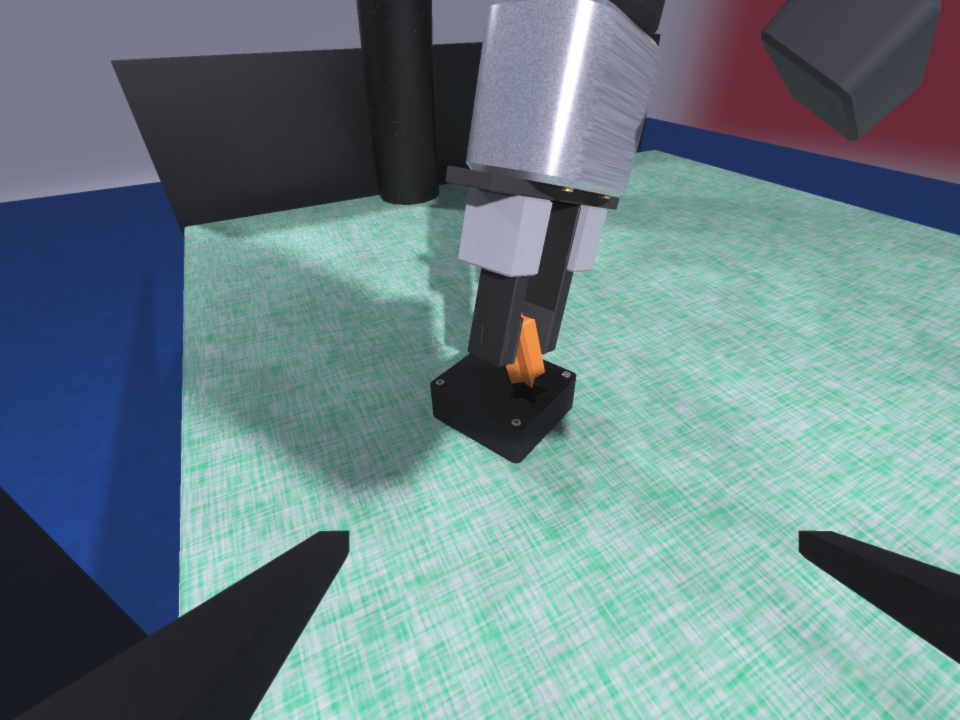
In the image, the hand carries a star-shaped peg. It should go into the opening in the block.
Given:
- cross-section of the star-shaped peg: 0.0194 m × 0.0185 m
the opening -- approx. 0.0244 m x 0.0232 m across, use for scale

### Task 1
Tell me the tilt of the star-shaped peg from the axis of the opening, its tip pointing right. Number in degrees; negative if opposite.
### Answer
10
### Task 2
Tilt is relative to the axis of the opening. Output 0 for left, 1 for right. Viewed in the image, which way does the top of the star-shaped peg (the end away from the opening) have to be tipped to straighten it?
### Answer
1
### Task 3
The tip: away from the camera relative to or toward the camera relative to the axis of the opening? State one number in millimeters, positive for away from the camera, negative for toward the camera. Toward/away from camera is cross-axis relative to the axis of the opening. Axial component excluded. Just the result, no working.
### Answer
1
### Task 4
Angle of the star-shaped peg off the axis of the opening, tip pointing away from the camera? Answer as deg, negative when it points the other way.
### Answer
18
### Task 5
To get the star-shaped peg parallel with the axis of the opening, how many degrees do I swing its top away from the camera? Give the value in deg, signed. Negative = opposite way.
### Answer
18
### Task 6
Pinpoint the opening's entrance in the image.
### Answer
(526, 389)
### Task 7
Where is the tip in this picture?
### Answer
(526, 374)
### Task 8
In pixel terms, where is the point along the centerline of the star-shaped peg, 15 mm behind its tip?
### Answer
(522, 358)
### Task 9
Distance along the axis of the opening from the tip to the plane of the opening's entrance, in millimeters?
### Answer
10 mm
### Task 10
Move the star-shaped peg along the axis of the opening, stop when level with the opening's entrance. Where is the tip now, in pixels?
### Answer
(525, 388)
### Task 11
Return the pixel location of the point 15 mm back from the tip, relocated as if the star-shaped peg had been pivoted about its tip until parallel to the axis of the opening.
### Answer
(527, 352)
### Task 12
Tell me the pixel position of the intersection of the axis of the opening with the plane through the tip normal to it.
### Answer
(527, 375)
